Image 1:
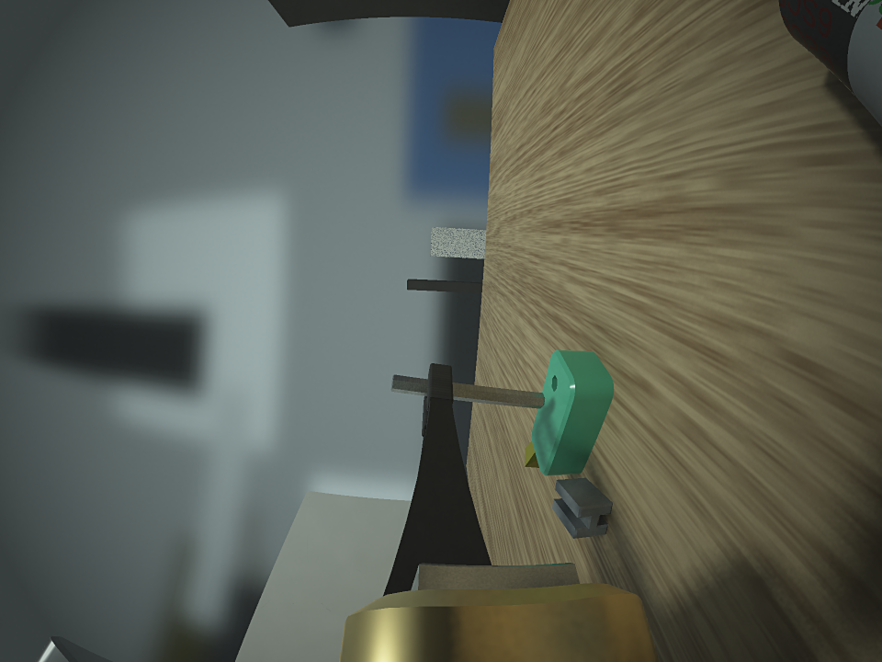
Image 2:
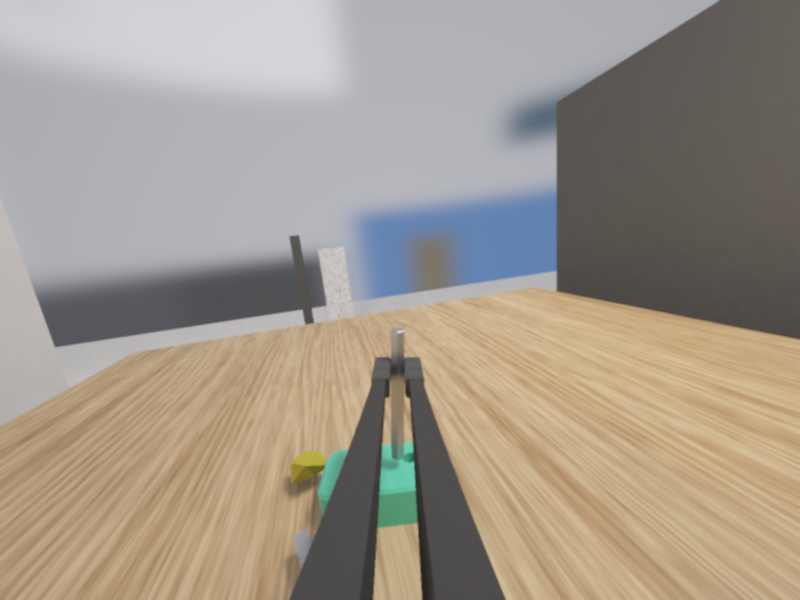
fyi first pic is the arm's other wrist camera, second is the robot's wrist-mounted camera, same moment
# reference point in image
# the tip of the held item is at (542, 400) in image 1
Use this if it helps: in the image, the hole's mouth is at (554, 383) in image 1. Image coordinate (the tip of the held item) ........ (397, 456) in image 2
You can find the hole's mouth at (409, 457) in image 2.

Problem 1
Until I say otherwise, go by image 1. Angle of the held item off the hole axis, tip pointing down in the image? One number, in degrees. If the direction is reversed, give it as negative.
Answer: 5
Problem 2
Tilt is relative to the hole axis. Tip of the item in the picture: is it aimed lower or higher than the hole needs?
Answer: lower
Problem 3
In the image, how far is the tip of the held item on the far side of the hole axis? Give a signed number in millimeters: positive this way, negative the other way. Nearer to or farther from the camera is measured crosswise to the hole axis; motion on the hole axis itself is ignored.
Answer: -0.8
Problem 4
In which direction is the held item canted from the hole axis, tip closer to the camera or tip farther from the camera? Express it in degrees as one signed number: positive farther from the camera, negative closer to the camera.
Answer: 4
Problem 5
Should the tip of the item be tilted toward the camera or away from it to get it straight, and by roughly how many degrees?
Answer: Toward the camera, 4°
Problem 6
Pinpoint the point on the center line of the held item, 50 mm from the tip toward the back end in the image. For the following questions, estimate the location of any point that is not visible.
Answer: (444, 389)
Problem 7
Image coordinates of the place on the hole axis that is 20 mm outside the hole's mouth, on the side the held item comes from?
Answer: (517, 382)
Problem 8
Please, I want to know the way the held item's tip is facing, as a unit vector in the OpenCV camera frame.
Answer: [0.99, 0.14, 0.08]
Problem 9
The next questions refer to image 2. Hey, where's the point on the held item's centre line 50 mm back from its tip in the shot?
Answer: (397, 374)
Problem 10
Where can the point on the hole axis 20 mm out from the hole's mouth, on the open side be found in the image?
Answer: (406, 427)
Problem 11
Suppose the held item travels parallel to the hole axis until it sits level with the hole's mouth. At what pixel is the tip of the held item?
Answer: (398, 466)
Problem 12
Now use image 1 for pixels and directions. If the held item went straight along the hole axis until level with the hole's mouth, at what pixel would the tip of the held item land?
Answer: (554, 400)
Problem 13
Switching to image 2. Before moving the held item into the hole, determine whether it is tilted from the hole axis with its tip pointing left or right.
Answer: left
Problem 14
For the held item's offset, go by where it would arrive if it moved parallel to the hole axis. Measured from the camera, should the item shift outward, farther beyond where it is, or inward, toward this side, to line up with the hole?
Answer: Outward
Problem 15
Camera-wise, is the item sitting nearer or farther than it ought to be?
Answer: nearer
